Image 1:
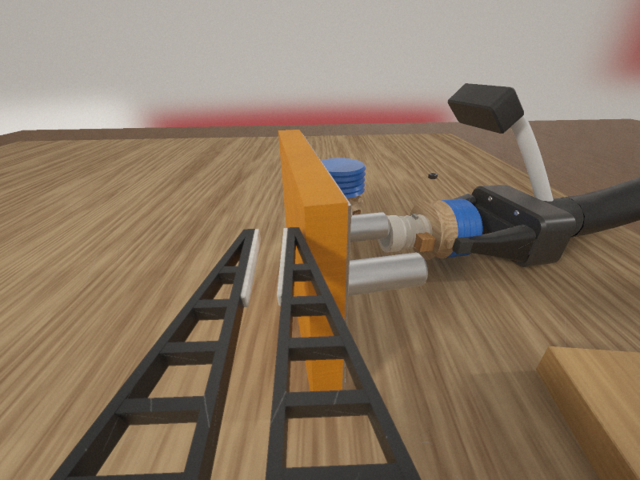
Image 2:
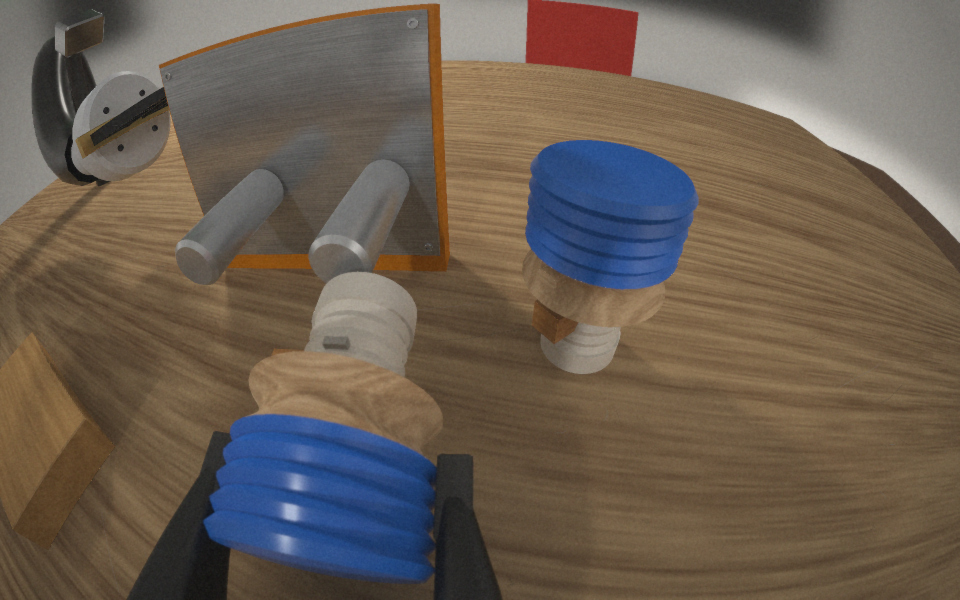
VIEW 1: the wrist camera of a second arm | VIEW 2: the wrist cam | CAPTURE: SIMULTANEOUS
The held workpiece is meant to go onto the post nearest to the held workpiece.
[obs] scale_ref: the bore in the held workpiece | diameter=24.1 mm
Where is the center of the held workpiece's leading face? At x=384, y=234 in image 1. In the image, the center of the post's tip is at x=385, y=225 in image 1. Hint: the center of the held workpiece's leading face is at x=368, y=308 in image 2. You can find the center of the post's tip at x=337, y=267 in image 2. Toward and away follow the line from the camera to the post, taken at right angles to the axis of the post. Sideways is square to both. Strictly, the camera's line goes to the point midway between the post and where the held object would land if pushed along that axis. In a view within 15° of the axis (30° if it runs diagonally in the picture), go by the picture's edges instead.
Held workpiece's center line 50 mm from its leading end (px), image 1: x=434, y=229
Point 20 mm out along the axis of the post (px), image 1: x=407, y=222
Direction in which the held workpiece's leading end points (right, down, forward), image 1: [-0.97, 0.09, -0.22]
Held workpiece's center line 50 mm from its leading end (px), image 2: x=335, y=450
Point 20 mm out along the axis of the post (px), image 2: x=316, y=310
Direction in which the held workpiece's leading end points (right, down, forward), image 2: [0.00, -0.71, 0.70]
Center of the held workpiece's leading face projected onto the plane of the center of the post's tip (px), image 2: x=371, y=301
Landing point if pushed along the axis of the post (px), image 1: x=380, y=234

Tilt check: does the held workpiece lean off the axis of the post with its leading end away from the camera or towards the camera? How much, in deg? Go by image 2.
Towards, 1 degree

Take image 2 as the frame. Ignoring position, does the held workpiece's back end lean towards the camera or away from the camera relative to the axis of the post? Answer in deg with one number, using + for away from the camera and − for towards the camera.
1

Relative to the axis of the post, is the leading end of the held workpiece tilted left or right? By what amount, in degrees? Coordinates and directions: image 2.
Left, 4 degrees

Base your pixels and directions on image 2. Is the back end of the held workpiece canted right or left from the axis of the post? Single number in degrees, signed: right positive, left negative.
4

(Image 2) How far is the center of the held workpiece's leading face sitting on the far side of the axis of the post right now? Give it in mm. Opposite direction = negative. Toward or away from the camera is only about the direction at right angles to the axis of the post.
8

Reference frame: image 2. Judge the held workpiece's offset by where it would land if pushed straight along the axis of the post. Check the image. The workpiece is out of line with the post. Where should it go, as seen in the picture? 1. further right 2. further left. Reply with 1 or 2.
2

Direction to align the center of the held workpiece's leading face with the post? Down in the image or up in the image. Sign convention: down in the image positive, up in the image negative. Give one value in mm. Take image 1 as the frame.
-8

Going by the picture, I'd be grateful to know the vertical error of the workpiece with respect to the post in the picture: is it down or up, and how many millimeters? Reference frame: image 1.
Down, 8 mm

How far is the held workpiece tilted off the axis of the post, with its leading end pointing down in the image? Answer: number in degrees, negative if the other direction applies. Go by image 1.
-1

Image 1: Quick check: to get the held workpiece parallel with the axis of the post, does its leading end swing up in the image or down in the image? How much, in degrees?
Down, 1 degree
